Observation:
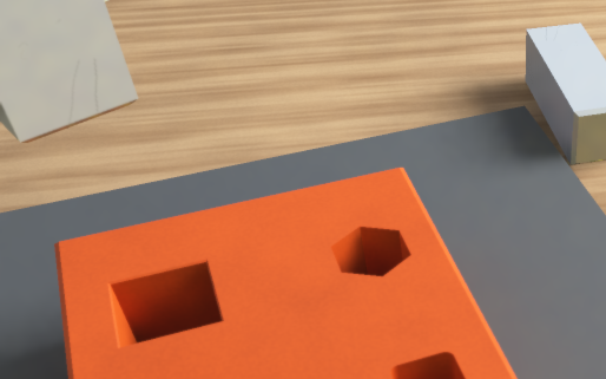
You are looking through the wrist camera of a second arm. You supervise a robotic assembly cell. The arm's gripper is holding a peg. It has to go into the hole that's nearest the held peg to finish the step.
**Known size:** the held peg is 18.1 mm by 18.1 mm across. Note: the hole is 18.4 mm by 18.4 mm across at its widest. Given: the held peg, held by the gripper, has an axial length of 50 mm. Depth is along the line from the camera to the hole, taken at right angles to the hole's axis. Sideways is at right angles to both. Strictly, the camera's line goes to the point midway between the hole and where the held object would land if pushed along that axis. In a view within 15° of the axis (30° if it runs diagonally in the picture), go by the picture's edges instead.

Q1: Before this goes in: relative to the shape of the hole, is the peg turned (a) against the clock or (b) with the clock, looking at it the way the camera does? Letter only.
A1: a
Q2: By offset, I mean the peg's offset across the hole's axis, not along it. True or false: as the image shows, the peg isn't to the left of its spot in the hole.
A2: False
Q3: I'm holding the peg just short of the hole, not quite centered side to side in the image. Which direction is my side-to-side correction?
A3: Rightward.
